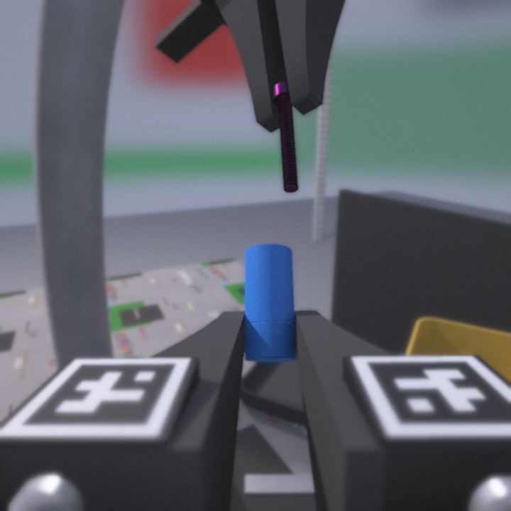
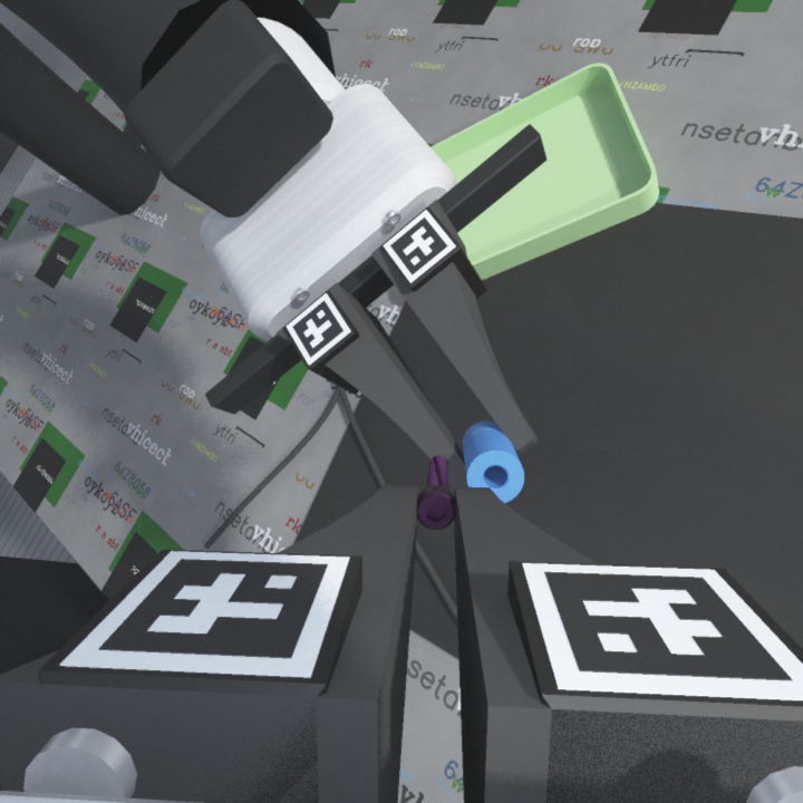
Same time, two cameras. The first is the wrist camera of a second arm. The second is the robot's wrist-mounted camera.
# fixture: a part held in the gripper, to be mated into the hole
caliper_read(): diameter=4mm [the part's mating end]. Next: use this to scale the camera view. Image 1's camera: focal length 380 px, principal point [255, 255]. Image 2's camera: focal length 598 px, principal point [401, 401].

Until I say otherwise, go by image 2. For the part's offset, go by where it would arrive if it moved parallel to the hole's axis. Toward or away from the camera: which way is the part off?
Toward the camera
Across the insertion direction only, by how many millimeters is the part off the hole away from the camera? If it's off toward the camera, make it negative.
-8.6 mm
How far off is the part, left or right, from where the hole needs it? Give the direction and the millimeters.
11.5 mm left
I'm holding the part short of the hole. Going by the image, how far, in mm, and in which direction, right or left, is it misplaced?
11.5 mm, left
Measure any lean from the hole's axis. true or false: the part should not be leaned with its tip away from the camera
true
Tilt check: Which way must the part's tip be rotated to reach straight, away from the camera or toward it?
The tip must be rotated 4° toward the camera.
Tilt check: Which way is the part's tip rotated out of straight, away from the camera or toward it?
The tip is rotated 4° away from the camera.
